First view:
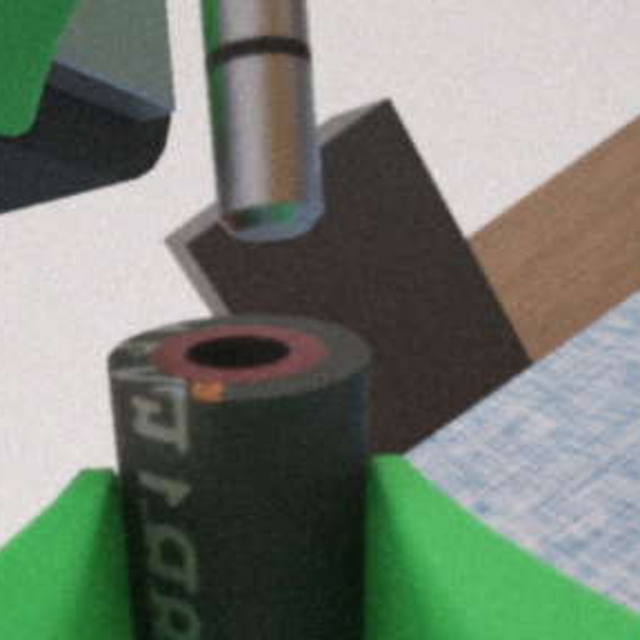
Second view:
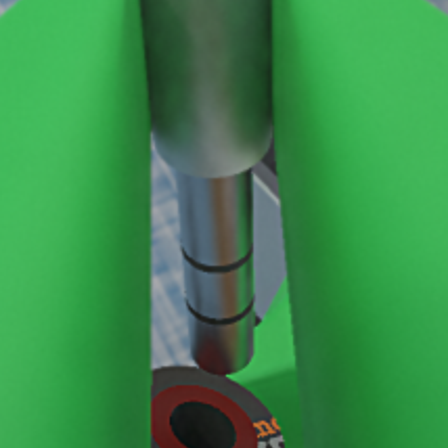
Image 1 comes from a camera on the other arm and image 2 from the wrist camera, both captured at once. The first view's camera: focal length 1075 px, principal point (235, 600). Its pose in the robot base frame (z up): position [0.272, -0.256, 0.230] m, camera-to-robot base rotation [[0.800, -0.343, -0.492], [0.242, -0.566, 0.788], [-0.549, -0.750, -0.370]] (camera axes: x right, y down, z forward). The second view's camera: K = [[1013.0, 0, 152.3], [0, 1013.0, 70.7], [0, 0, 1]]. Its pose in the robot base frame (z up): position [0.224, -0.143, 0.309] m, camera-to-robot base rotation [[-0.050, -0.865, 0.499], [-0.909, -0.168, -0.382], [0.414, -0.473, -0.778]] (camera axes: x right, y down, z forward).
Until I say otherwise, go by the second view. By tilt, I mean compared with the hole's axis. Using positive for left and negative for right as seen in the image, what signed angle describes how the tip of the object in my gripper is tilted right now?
-13°
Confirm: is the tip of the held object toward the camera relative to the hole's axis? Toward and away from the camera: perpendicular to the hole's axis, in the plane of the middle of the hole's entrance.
No
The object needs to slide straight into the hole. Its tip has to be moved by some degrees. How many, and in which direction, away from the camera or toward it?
20 degrees, toward the camera.
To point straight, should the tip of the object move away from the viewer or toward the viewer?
toward
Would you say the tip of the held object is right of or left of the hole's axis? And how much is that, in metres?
Left, 0.001 m
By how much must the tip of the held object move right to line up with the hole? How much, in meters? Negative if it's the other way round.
0.001
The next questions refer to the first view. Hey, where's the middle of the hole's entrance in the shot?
(237, 352)
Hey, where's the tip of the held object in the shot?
(271, 232)
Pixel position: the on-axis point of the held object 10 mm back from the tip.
(257, 57)
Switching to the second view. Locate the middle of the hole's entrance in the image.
(203, 428)
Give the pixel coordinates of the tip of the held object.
(222, 352)
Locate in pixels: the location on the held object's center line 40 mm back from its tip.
(207, 35)
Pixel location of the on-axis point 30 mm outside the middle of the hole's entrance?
(302, 182)
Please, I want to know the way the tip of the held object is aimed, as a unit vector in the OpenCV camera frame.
[0.07, 0.75, 0.65]
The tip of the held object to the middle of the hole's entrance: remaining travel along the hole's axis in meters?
0.008 m
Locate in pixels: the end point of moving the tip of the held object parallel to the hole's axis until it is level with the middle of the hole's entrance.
(200, 408)
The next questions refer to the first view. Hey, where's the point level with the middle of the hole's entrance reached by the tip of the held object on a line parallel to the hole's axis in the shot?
(274, 356)
